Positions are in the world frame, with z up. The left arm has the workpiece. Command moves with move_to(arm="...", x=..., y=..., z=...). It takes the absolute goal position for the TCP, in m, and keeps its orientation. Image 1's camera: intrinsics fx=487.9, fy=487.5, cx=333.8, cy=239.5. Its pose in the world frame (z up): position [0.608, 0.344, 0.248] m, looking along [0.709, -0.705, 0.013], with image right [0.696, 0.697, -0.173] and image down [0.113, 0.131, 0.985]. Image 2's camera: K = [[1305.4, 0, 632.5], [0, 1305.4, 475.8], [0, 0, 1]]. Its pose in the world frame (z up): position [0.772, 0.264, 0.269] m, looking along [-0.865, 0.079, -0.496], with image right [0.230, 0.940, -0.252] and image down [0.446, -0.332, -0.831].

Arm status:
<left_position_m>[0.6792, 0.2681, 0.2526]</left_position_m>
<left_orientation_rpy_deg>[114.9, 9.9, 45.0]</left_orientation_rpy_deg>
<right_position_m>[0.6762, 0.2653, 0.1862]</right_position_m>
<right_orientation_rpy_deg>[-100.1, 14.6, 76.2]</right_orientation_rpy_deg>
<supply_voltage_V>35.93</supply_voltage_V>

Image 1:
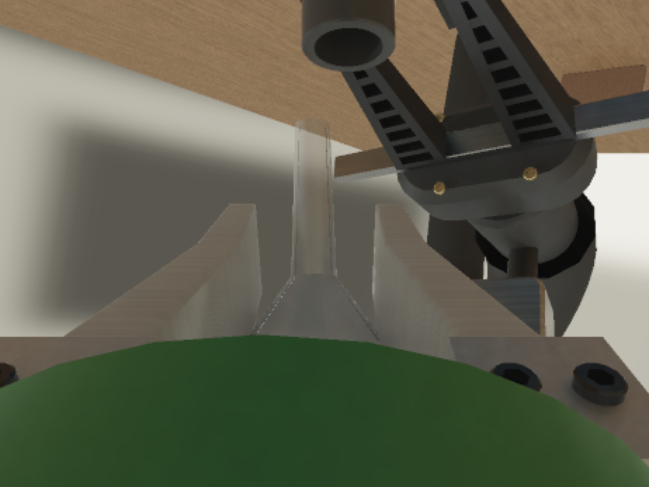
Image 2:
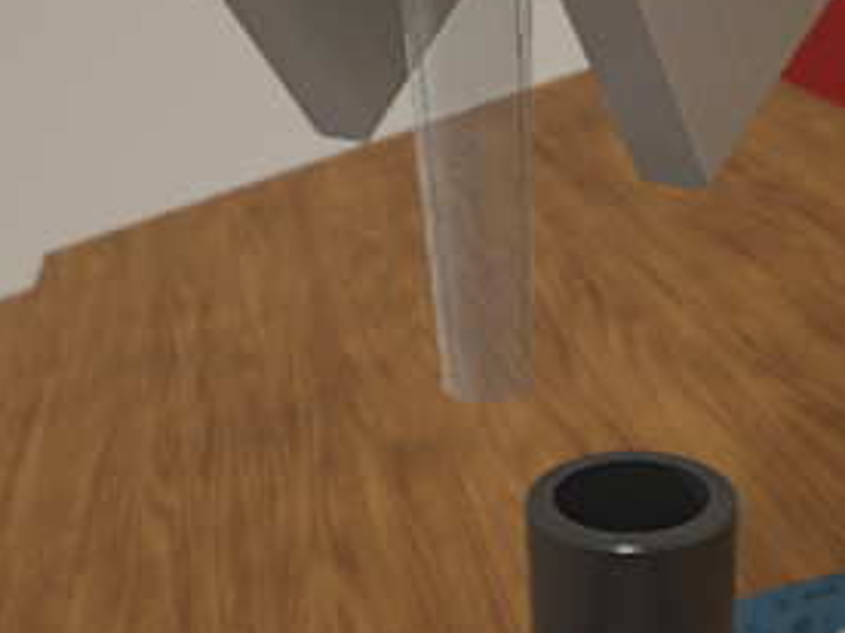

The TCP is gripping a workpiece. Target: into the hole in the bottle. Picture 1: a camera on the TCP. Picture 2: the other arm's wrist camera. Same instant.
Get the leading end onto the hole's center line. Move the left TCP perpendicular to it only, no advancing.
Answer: move_to(arm="left", x=0.6778, y=0.2796, z=0.2495)

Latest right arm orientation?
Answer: [-100.1, 14.6, 76.2]
